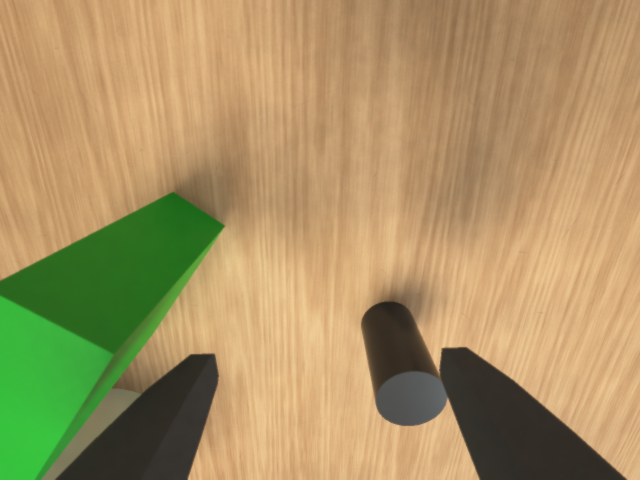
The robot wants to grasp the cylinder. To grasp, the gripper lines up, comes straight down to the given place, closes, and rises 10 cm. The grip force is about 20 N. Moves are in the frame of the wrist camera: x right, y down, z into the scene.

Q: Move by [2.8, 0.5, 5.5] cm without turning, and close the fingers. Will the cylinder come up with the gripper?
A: Yes
